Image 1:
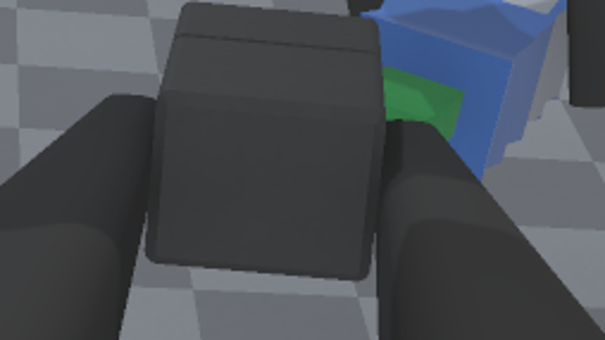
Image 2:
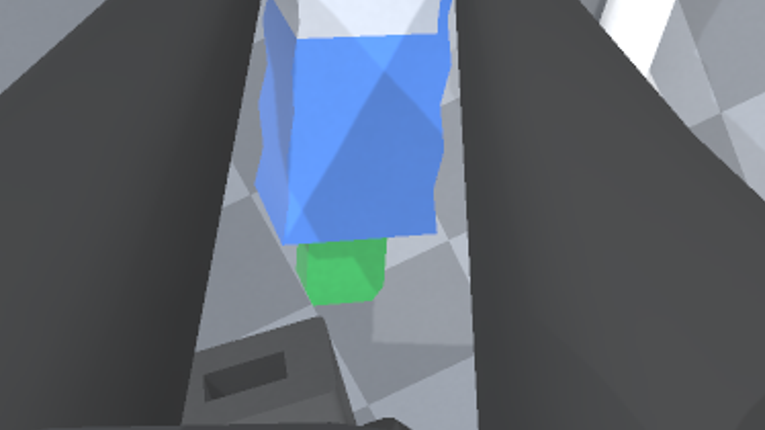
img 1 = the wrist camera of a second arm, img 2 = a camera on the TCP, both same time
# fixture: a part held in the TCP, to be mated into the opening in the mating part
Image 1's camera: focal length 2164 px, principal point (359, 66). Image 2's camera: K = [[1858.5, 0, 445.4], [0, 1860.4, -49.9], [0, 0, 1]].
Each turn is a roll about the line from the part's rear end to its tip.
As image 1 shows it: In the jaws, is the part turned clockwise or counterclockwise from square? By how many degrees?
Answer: Clockwise, 16°
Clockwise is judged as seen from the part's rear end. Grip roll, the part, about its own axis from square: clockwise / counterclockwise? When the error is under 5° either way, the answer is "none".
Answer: Counterclockwise
